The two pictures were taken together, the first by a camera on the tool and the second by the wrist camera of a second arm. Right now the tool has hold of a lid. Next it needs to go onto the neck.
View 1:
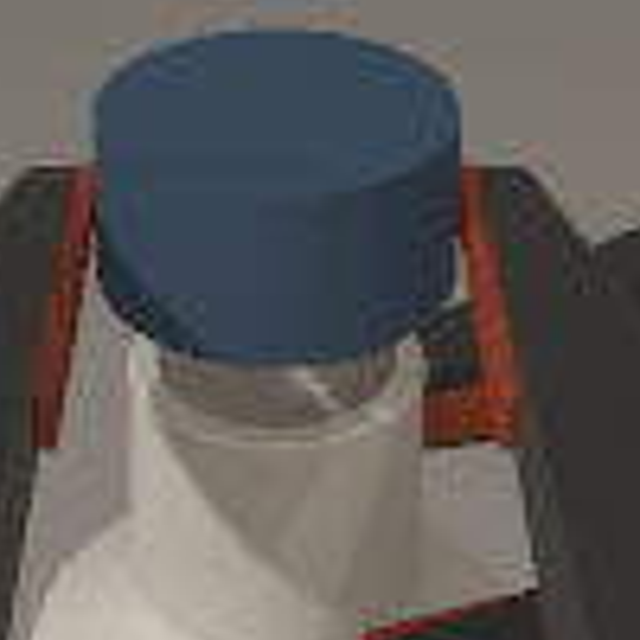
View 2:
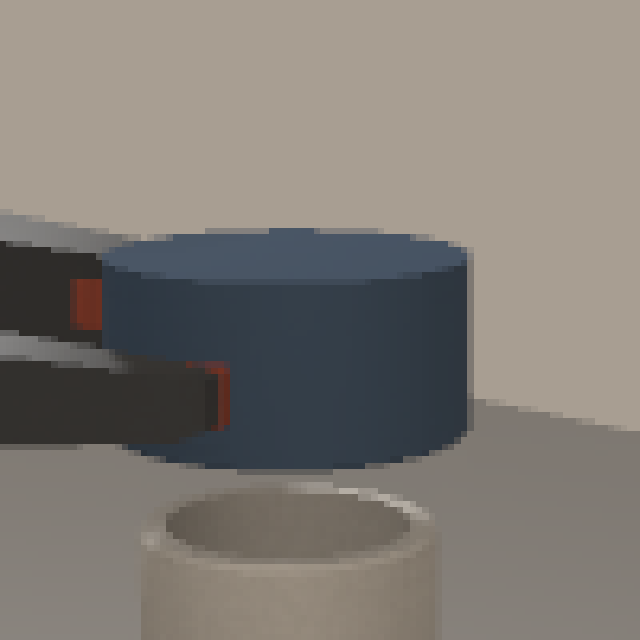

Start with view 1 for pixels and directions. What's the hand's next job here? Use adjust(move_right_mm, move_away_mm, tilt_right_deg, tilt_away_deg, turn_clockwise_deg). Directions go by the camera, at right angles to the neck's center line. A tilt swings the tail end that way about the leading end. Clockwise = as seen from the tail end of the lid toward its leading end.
adjust(0.0, 0.0, 0, 0, 0)
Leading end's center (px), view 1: [276, 265]
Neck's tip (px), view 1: [276, 353]
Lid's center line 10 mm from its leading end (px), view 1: [276, 149]
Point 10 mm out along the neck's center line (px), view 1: [276, 240]
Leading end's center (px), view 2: [287, 426]
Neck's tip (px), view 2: [288, 522]
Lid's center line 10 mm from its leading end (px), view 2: [286, 301]
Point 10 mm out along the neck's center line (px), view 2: [287, 398]
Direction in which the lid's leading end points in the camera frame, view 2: [0.01, 0.99, 0.13]
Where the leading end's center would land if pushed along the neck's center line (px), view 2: [288, 522]
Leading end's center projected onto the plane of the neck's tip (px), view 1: [276, 353]
